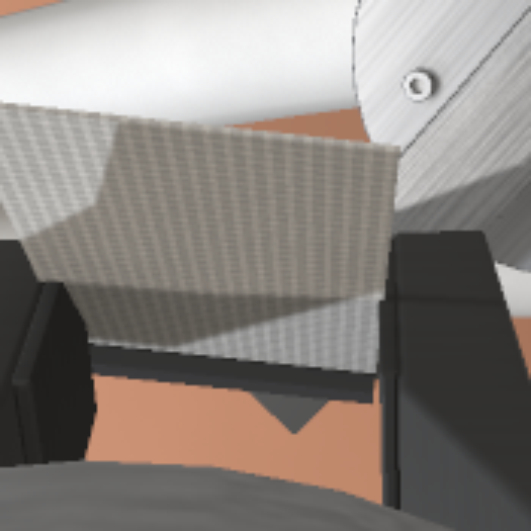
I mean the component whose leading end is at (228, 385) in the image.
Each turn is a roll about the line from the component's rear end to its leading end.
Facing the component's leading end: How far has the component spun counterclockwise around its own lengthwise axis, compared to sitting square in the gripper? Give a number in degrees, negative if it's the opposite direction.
+7

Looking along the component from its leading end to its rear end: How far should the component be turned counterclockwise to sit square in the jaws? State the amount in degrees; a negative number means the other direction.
-7
